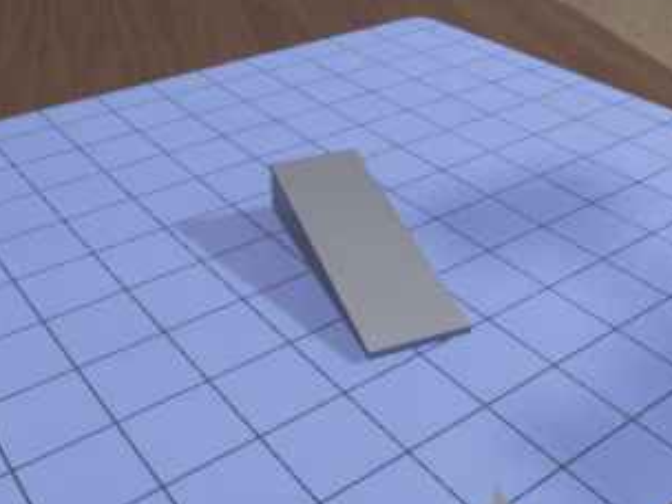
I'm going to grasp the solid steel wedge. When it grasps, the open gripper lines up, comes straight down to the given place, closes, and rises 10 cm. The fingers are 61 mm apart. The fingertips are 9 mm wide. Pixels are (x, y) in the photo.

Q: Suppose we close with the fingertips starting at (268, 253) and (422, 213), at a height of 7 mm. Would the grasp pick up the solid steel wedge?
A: Yes
